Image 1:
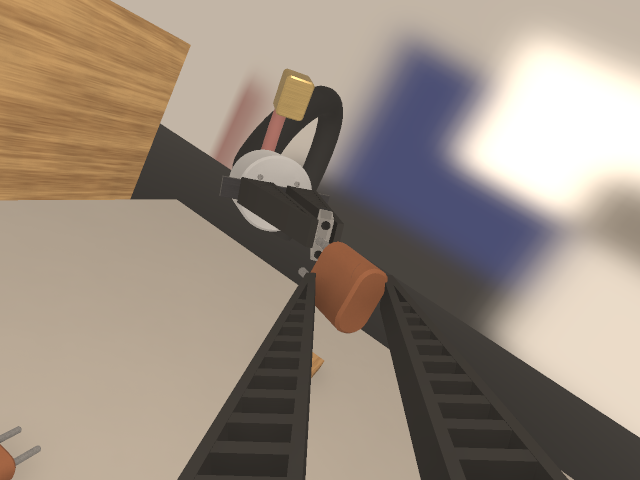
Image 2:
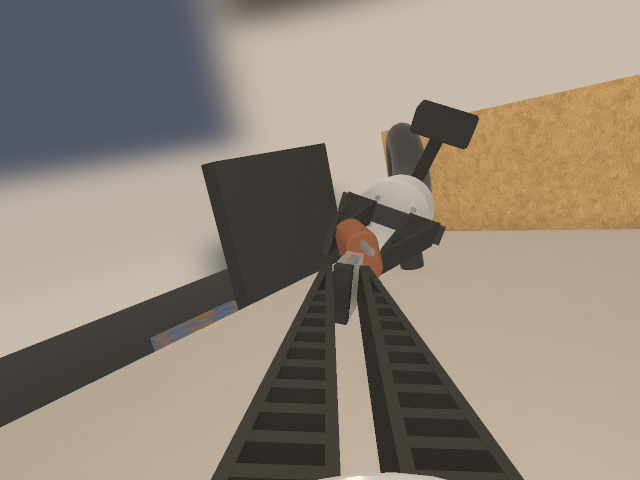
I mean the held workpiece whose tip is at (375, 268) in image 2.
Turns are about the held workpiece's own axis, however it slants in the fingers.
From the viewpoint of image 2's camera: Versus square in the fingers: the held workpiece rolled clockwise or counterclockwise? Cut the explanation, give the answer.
Counterclockwise
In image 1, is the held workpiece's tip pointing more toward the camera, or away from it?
Away
